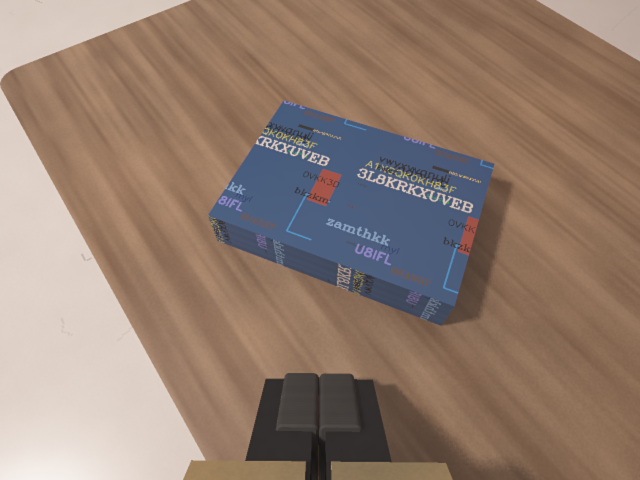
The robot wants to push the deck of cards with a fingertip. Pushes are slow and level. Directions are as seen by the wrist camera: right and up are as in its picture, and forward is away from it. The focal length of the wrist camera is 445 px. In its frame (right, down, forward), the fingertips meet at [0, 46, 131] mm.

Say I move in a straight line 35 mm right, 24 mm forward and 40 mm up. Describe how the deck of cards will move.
It slides, and turns counterclockwise by about 25° (seen from above).

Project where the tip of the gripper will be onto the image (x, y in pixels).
[418, 258]

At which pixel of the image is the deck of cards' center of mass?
[354, 202]

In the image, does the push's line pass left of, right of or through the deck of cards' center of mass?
Right of it

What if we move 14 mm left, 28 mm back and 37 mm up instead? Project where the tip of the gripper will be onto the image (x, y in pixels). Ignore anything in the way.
[258, 280]
